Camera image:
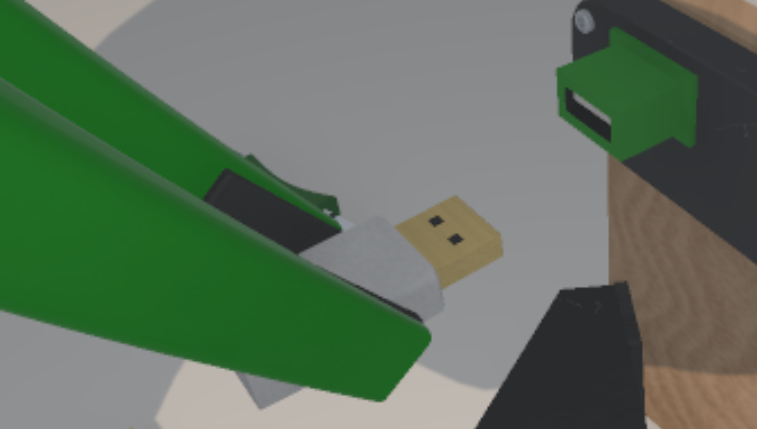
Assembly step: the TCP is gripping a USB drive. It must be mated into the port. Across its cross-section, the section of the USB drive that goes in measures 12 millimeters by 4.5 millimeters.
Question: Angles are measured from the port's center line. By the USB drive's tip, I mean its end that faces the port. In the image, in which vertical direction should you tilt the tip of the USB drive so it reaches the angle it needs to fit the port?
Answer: Down

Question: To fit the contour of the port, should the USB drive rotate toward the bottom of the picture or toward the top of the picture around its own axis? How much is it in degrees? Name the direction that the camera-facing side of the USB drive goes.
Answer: 0 deg

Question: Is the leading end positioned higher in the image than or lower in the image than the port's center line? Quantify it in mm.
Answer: Lower, 8.5 mm

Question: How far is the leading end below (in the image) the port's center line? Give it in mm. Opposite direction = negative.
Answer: +8.5

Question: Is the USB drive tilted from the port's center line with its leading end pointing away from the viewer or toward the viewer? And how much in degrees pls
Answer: Away, 1 deg

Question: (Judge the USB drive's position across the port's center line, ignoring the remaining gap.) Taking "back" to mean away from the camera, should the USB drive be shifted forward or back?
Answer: back

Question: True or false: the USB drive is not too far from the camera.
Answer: True
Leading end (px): (479, 224)
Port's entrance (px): (587, 114)
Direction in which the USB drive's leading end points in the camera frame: [0.79, -0.40, 0.46]
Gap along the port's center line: 26.1 mm
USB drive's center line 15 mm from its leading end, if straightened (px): (391, 266)
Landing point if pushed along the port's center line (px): (617, 158)
